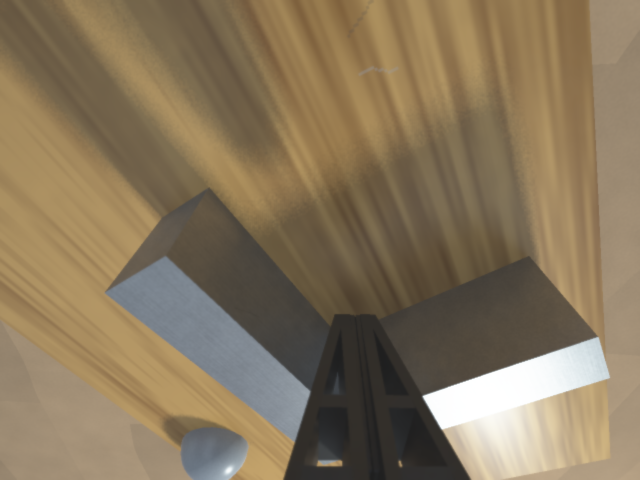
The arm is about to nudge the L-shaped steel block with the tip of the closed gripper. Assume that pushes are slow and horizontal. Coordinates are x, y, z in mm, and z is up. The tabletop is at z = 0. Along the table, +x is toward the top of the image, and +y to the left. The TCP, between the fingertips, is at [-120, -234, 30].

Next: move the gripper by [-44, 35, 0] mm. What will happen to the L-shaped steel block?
It slides, and turns counterclockwise by about 25° (seen from above).
